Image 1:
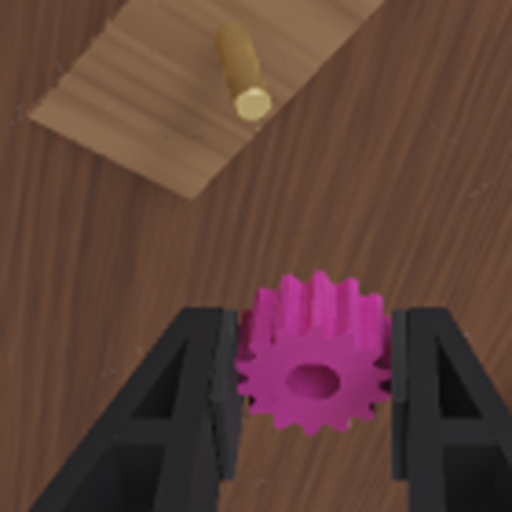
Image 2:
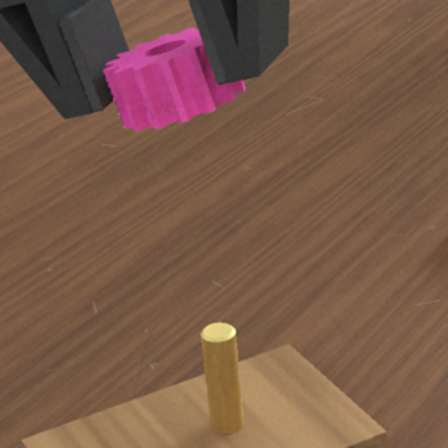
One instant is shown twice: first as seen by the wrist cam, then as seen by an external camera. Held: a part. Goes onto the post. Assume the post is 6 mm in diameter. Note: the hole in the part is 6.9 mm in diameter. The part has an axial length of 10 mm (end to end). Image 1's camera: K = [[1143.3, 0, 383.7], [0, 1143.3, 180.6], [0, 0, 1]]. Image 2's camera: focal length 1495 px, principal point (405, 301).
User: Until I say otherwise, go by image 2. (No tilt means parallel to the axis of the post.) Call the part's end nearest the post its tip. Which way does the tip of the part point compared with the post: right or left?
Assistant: Right

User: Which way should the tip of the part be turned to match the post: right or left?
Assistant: Left

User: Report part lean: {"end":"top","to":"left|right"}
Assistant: {"end":"top","to":"left"}

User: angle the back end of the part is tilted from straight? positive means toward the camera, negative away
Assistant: -9°

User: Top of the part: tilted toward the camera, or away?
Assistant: Away

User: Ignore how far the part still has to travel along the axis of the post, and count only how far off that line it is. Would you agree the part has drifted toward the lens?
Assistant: Yes

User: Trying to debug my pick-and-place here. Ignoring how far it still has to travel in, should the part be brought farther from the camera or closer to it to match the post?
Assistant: Farther

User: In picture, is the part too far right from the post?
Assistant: No
